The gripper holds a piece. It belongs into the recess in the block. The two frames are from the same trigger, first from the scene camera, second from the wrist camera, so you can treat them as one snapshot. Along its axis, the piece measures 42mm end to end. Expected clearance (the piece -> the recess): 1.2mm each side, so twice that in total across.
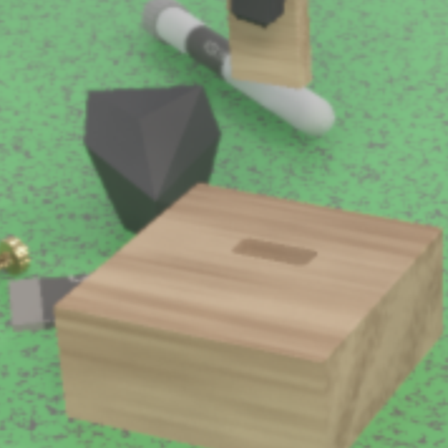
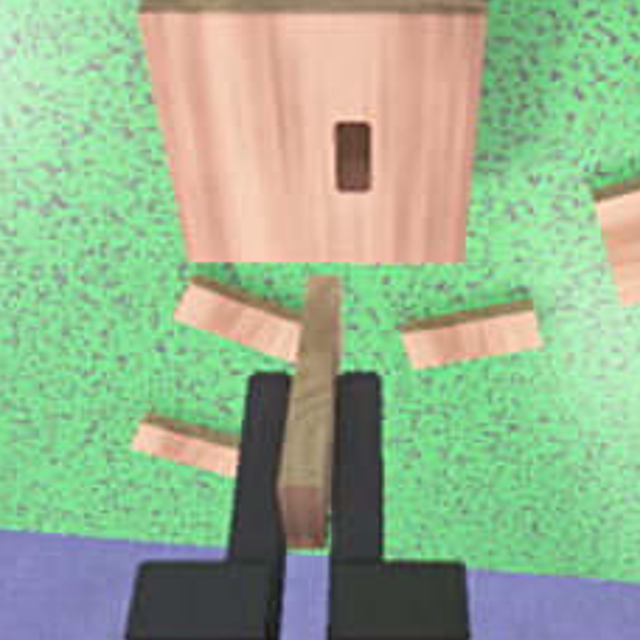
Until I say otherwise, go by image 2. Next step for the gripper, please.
Move the piece 3.1 mm right and 3.4 mm closer to the camera. Then push it straight in.
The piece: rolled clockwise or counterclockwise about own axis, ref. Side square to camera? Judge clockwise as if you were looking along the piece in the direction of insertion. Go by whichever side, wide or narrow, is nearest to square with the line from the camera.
Counterclockwise
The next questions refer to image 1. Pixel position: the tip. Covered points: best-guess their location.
x=271, y=78
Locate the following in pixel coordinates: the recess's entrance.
x=274, y=251
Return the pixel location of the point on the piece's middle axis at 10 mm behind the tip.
x=269, y=35
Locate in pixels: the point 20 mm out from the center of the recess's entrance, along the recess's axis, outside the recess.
x=270, y=173
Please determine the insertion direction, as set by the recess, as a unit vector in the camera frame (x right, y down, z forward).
[-0.01, 0.82, 0.57]
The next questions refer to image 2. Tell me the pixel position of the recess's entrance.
x=352, y=158
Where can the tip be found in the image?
x=326, y=309
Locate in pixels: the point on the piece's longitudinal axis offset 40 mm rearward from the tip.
x=305, y=504
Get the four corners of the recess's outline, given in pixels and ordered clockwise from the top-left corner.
x=332, y=120, x=371, y=120, x=372, y=193, x=335, y=193
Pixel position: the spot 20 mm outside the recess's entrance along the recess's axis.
x=349, y=213
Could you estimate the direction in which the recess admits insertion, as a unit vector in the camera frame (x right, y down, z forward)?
[0.01, -0.64, 0.76]
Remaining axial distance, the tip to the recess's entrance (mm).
44.7 mm
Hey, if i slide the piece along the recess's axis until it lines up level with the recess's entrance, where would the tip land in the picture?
x=338, y=169
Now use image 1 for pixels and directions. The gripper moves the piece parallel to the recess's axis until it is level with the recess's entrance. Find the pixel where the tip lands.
x=280, y=260
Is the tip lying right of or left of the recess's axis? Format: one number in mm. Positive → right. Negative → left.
1.3
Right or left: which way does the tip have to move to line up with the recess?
Left
